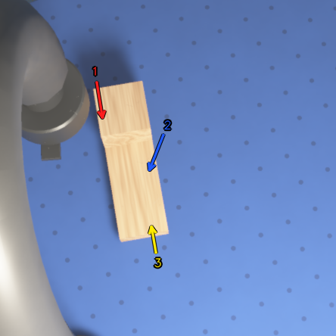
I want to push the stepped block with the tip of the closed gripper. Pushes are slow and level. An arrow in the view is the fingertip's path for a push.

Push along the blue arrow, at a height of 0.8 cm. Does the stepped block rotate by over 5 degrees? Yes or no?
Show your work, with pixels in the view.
The push goes from [163, 134] to [149, 169].
In the view, it goes mostly down.
The center of mass is at [128, 144]. Projected to the push's height, it's at [129, 148].
The push's line passes right of the center of mass.
Pushing down, right of the center of mass, turns it clockwise.
Answer: Yes
